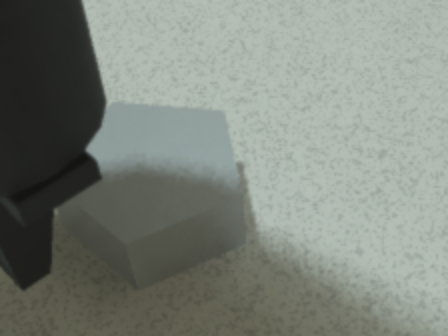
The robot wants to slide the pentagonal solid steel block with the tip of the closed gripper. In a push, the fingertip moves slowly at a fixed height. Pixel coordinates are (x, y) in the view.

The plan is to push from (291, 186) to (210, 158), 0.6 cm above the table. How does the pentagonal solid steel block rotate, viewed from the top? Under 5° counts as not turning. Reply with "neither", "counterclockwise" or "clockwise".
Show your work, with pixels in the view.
In the view, it goes mostly left.
The center of mass is at (155, 188). Projected to the push's height, it's at (158, 199).
The push's line passes above the center of mass.
Pushing left, above the center of mass, turns it counterclockwise.
Answer: counterclockwise
